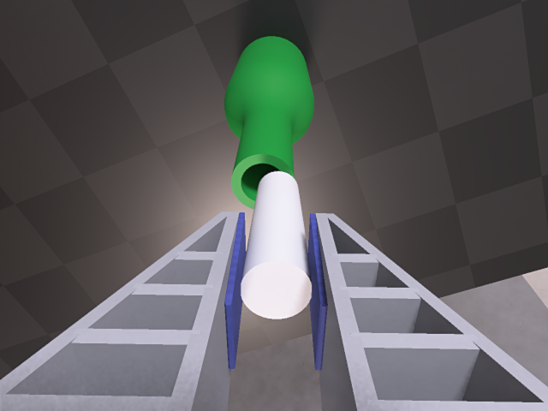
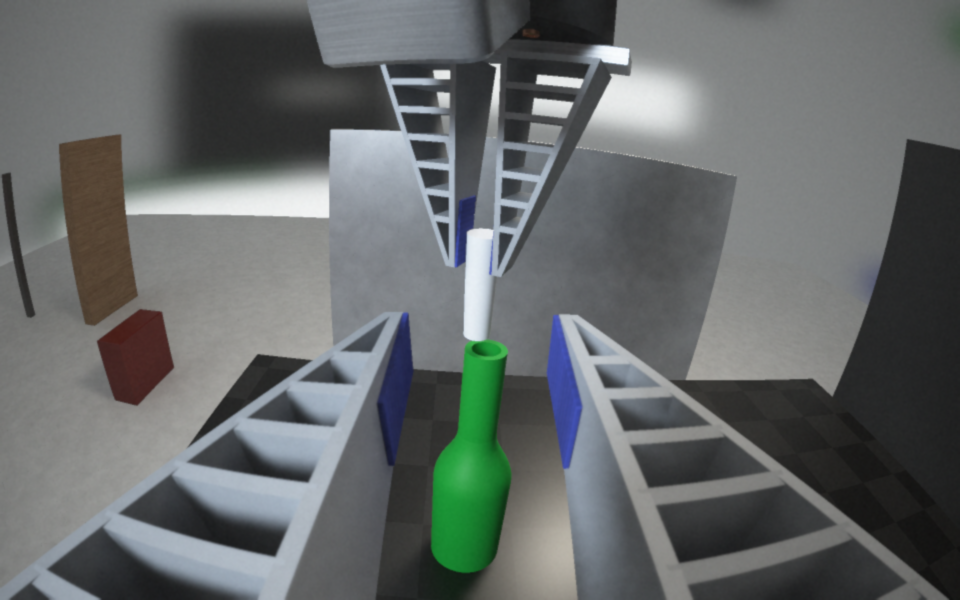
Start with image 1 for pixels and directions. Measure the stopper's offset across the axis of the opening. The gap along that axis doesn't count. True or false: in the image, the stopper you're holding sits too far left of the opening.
False

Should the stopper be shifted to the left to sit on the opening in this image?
Yes

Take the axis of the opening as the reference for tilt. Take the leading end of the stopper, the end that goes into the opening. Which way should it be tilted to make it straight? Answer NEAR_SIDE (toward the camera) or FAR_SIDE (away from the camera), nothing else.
NEAR_SIDE

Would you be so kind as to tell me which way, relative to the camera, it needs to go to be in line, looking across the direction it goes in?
Away from the camera

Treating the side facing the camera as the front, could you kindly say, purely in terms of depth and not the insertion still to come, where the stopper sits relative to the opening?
In front of it

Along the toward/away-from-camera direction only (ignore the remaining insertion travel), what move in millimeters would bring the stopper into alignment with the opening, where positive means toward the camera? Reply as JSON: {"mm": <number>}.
{"mm": -1.6}
